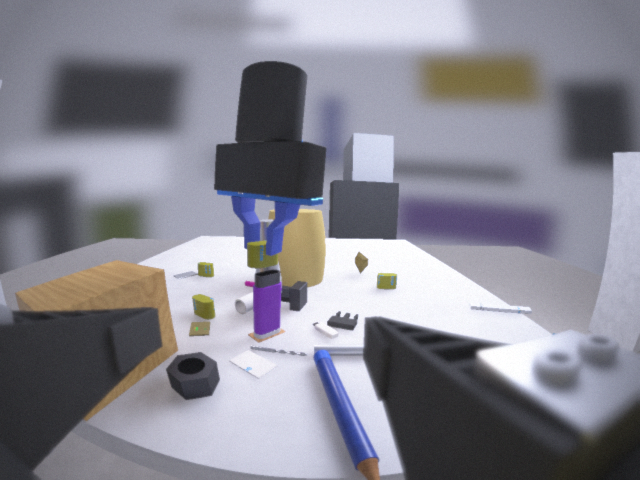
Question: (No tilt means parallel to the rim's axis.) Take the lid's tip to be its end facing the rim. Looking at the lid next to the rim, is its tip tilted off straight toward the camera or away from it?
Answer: Its tip is tilted off toward the camera.
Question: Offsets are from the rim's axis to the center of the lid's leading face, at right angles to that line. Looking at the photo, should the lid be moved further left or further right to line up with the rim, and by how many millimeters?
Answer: Further right, 5.2 mm
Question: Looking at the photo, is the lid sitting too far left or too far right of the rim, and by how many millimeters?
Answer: Too far left, 5.2 mm
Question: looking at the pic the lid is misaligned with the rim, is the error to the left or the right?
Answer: to the left
